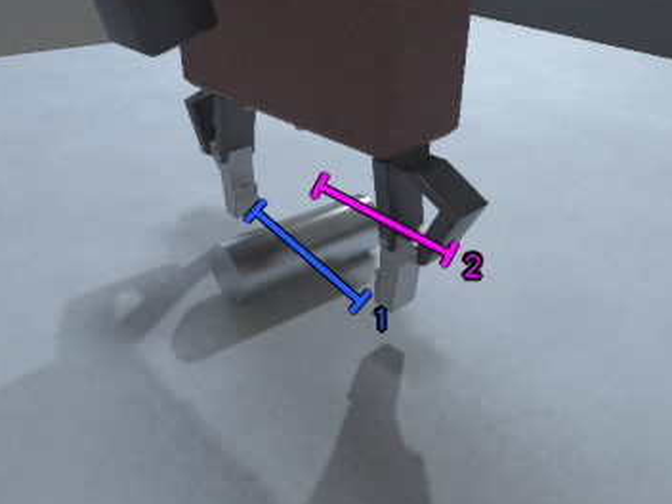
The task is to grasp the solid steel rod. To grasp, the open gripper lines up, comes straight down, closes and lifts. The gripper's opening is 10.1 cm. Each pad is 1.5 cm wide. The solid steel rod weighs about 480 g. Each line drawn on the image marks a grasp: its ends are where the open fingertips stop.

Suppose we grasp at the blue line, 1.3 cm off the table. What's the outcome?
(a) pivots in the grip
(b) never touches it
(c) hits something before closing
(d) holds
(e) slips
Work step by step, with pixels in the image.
Open fingertips: [255, 210] and [360, 301]
Way in: clear.
The fingers overlap it by 1.8 cm from their tips.
Width at the pads: 3.1 cm
Once gripped, the pads press on it head-on.
Weight: about 480 g
Center of mass: [300, 246], 0.1 cm horizontally from the middle of where it's gripped
The pads can hold that.
Answer: d
